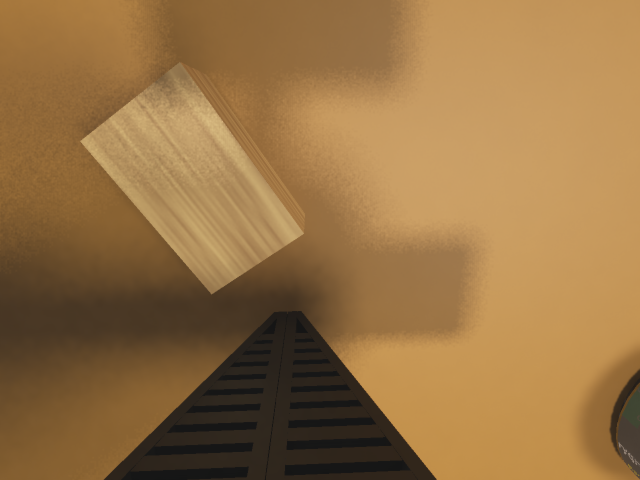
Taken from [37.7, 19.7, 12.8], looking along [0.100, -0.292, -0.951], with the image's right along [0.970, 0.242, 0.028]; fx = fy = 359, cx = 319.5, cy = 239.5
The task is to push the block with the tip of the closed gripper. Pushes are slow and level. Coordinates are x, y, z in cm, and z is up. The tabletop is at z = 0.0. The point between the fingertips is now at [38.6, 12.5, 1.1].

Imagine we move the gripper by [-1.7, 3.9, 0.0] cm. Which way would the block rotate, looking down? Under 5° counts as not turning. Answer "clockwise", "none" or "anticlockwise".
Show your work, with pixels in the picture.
The push goes from [288, 328] to [263, 220].
In the picture, it goes mostly up.
The center of mass is at [208, 182].
The push's line passes right of the center of mass.
Pushing up, right of the center of mass, turns it counterclockwise.
Answer: anticlockwise
